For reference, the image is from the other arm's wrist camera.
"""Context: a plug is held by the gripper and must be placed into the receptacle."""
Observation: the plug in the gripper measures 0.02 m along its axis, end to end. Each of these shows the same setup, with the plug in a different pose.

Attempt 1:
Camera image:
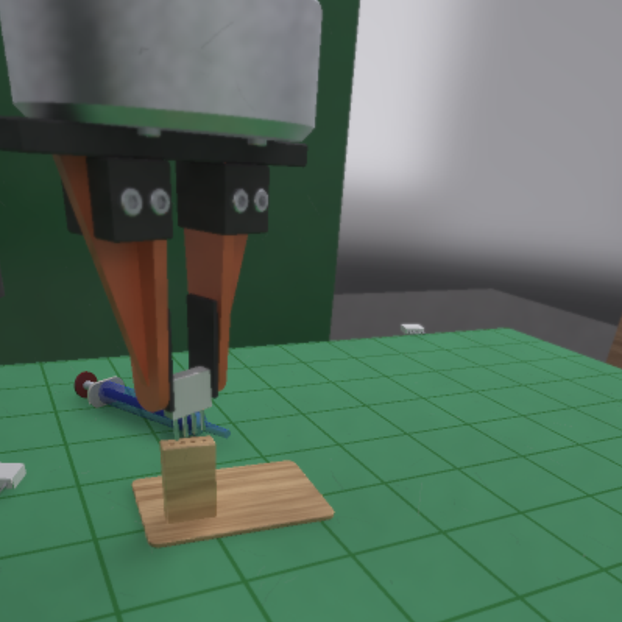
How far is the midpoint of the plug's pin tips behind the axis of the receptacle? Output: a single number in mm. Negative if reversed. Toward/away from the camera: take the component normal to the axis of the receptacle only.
-4
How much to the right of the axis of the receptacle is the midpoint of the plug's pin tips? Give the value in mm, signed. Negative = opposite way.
+1
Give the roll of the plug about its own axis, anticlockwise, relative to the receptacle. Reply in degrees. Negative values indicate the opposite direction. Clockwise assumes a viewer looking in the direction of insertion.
+26
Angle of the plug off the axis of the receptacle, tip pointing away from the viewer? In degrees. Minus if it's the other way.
+1
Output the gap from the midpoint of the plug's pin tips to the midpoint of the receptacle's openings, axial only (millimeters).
4

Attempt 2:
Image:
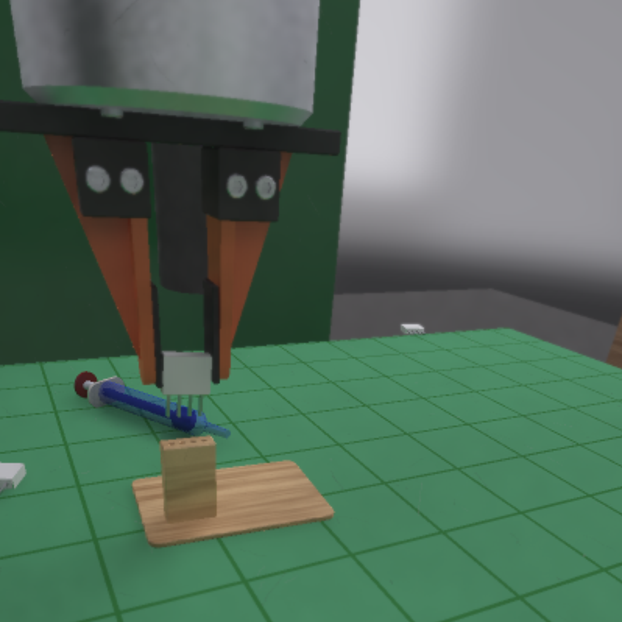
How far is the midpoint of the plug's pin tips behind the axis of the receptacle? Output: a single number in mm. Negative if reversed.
+3
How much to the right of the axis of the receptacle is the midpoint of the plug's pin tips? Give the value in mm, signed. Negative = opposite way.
-1
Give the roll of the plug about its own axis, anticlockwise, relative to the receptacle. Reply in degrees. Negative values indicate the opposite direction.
0
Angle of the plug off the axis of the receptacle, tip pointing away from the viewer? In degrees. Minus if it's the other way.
-1
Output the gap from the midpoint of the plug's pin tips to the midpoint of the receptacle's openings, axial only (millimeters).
8

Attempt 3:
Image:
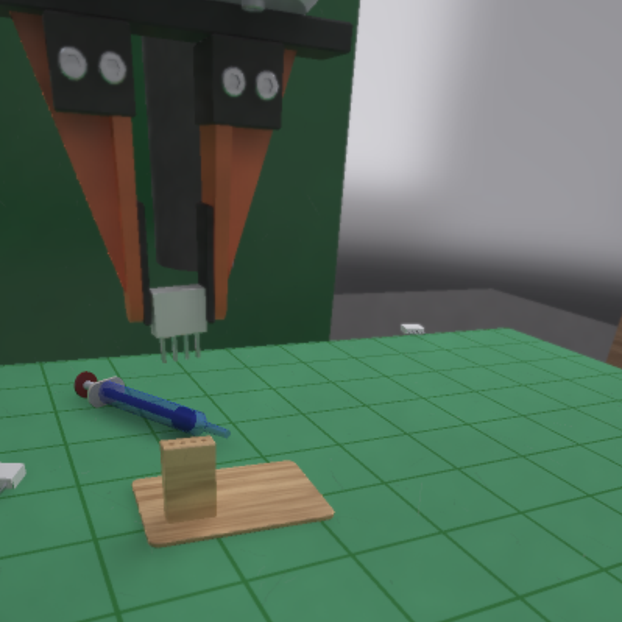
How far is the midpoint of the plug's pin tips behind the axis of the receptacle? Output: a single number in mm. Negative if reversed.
-5
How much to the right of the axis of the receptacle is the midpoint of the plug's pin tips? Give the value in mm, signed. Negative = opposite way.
-1
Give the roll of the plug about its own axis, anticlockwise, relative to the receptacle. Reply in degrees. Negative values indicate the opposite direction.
+10
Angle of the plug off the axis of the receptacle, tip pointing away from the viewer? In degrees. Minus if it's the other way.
+3
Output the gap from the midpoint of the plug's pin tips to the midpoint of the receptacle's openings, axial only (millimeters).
29
